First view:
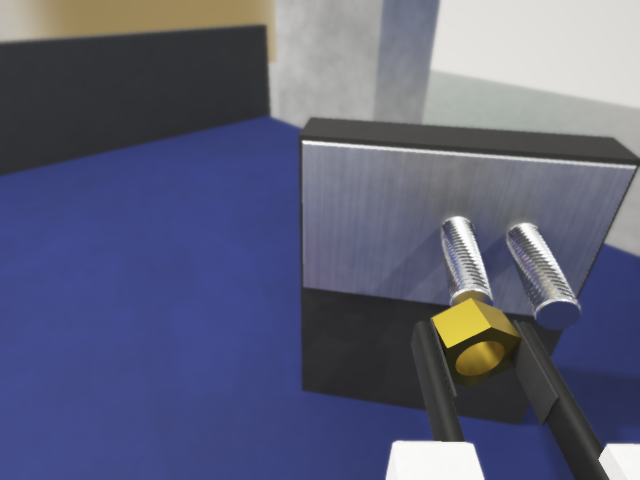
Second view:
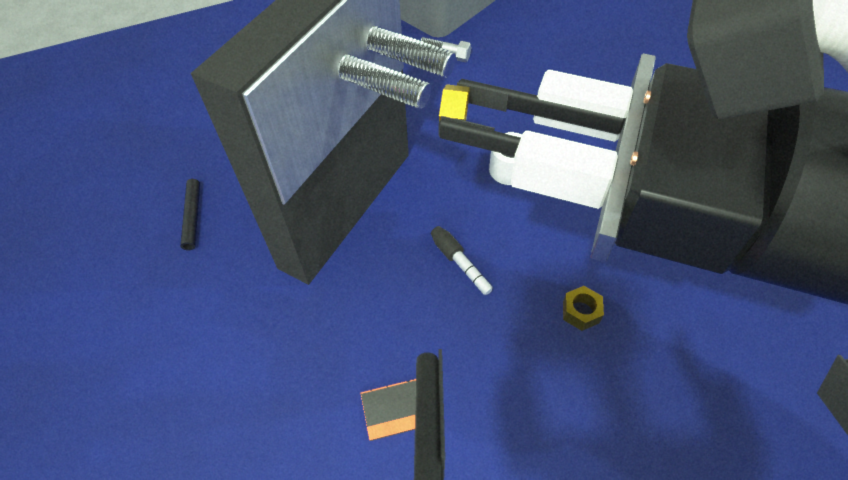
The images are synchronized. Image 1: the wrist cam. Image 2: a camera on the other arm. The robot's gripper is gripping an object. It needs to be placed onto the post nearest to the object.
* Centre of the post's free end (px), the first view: x=471, y=305
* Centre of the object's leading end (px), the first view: x=461, y=328
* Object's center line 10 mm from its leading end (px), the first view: x=479, y=358
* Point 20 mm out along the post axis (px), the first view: x=482, y=358
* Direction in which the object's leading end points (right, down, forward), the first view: [-0.17, -0.56, 0.81]
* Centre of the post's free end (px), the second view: x=425, y=96
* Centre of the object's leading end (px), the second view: x=442, y=109
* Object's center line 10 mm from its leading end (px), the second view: x=465, y=112
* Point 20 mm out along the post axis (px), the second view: x=465, y=111
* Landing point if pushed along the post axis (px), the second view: x=420, y=101
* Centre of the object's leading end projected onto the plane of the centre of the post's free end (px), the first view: x=457, y=301

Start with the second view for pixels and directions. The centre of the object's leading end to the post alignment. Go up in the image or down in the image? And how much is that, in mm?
Up, 3 mm

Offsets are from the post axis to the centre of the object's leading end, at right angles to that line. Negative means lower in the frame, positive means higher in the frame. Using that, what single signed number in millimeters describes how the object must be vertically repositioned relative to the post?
+3 mm

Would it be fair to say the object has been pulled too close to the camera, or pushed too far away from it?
pulled

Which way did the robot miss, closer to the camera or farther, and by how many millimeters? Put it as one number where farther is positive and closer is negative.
-3 mm

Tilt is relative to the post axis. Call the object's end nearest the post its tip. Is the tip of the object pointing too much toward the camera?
Yes

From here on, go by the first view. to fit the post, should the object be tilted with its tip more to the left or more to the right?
right

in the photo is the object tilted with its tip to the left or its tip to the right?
left

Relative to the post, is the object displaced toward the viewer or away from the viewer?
Toward the viewer
